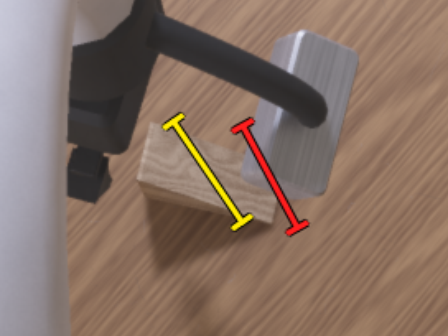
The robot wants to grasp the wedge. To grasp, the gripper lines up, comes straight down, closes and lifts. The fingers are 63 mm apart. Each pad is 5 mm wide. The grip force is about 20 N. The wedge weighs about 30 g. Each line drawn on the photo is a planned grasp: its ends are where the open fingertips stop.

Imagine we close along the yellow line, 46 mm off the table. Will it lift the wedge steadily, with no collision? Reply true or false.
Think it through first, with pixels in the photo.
Open fingertips: [173, 121] and [242, 222]
Way in: clear.
Between the pads: nothing. They close 9 mm short of it.
Answer: false
